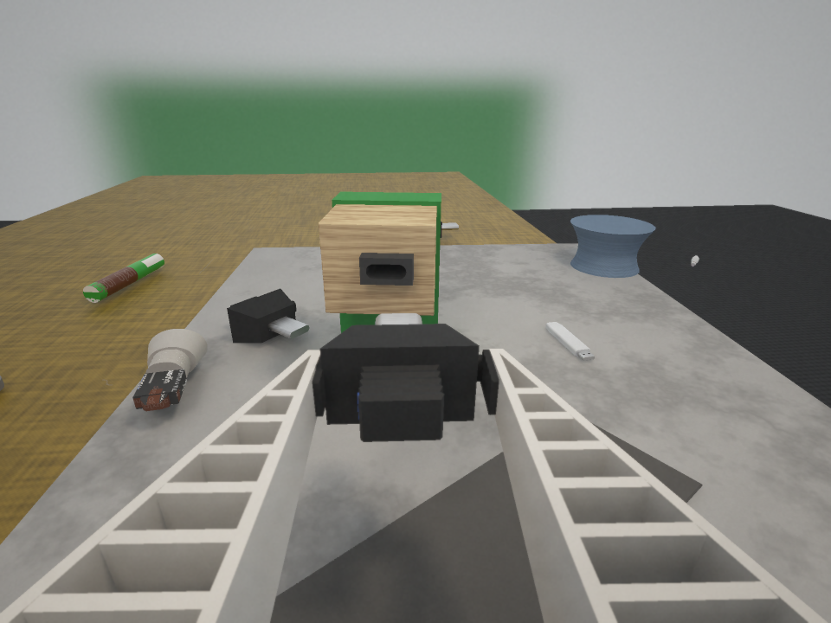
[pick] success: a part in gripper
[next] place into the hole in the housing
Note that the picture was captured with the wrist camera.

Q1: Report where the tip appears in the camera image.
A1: (398, 319)

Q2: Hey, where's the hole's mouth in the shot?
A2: (386, 271)

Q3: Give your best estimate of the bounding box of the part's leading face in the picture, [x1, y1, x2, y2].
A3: [376, 313, 420, 325]

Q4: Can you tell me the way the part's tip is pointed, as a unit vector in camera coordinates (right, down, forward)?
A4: [-0.05, -0.42, 0.90]

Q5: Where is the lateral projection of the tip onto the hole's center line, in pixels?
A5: (370, 320)

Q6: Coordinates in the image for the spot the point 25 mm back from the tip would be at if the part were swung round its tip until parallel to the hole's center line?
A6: (391, 354)

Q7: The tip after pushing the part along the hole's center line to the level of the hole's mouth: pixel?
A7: (407, 270)

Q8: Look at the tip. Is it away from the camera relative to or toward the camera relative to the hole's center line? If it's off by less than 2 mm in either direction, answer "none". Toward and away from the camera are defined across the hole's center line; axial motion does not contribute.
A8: toward

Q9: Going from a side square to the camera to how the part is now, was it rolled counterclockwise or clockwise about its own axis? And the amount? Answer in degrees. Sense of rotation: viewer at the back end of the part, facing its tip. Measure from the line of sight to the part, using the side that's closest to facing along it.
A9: 1° clockwise

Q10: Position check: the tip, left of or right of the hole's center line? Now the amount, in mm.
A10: 9.5 mm right

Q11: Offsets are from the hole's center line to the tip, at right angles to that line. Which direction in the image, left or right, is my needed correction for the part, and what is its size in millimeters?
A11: Left, 9.5 mm

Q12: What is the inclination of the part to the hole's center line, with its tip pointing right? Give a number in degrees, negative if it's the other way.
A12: -5
